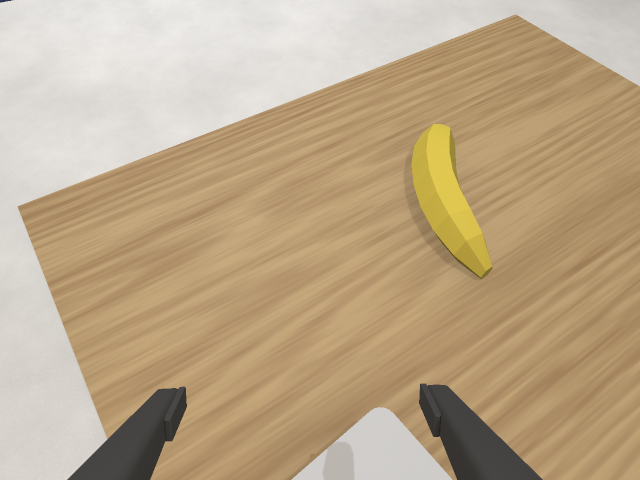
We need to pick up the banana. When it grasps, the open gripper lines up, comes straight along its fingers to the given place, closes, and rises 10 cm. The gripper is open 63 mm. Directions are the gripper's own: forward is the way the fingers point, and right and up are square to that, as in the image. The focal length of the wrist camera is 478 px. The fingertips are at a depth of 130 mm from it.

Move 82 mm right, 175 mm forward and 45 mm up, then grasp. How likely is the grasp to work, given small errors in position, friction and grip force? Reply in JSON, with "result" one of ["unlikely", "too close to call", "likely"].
{"result": "too close to call"}
